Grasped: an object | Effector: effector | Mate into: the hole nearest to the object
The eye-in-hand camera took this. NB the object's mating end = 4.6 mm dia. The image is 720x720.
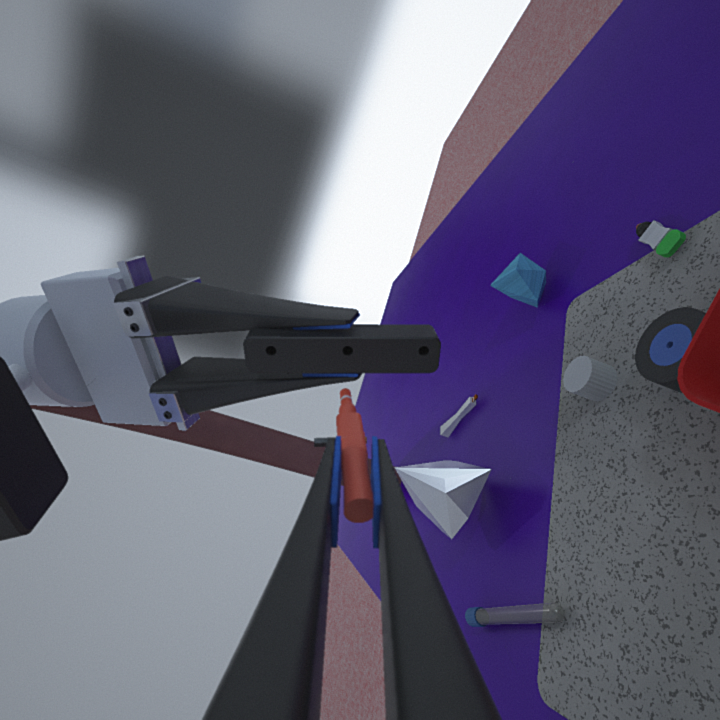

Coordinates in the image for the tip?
(345, 392)
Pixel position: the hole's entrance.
(347, 350)
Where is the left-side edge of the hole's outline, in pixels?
(342, 350)
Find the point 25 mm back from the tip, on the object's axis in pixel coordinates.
(349, 428)
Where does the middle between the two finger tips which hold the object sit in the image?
(356, 456)
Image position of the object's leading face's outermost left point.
(339, 392)
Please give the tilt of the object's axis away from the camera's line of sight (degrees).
30°
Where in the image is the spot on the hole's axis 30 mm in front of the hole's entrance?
(347, 384)
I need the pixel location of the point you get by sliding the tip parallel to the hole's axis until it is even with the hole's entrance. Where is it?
(345, 368)
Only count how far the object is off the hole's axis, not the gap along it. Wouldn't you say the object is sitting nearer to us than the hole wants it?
No
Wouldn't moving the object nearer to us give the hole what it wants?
Yes
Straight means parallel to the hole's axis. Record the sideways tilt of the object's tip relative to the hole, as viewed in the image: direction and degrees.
Left, 4°
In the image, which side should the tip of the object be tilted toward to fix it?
Right
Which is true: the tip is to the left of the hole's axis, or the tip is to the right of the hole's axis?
Left
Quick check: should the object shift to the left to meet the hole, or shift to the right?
It should shift to the right.
